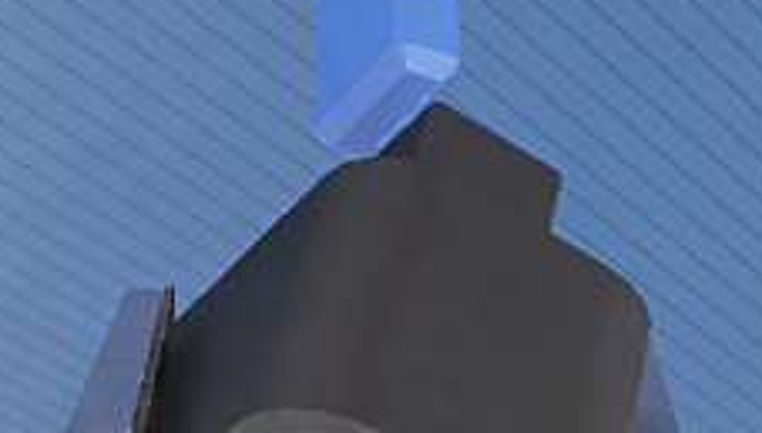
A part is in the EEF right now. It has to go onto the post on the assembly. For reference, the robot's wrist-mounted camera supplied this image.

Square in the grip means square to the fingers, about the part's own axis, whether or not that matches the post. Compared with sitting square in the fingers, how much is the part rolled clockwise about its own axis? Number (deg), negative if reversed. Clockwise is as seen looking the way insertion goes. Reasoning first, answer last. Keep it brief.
Across its leading end, its midline runs from (369, 159) to (495, 234)
Square in the fingers, that would run from (360, 179) to (506, 214)
So it's rolled about 28° clockwise
Answer: 28

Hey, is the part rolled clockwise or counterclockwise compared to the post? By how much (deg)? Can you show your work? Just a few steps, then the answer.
Across its leading end, its midline runs from (369, 159) to (495, 234)
Matched to the post, that would run from (369, 159) to (495, 233)
So it's rolled about 0°
Answer: 0°

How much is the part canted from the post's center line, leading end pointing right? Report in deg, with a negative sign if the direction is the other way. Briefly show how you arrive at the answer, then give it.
Leading end at (432, 196)
20 mm back along its center line: (371, 408)
If it were straight, that would be at (436, 432)
The difference has a component of 65.4 px left
At about 13.1 px/mm, that's 65.4 / 13.1 = 5.0 mm
Its back end leans asin(5.0 / 20) = 14° that way, so its leading end points right
Answer: 14

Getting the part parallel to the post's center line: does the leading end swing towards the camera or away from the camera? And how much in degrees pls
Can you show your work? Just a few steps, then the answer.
If it were straight, the part would be seen about 60° from end-on
It's seen about 54° from end-on
Its back end leans 60 - 54 = 6° towards the camera, so its leading end points away from the camera
Answer: towards, 6°

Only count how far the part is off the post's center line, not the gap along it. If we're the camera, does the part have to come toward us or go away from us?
toward us
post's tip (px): (385, 114)
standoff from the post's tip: 6.7 mm
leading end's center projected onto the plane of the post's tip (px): (431, 127)
